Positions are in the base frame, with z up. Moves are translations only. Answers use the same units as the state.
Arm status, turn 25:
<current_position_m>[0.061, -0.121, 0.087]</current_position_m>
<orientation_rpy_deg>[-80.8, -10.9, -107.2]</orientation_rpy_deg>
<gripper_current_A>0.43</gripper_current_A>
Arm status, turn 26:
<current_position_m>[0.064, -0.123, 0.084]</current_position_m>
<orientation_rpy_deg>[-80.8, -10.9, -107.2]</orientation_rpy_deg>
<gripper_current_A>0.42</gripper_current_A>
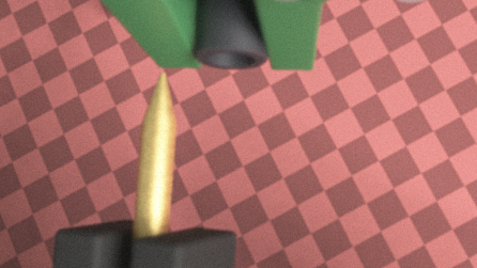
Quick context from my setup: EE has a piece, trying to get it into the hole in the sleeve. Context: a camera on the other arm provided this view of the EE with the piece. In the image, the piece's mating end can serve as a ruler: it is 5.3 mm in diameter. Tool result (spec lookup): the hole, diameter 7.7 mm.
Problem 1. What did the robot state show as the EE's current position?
[0.064, -0.123, 0.084]

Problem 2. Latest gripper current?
0.42 A

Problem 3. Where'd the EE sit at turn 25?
[0.061, -0.121, 0.087]
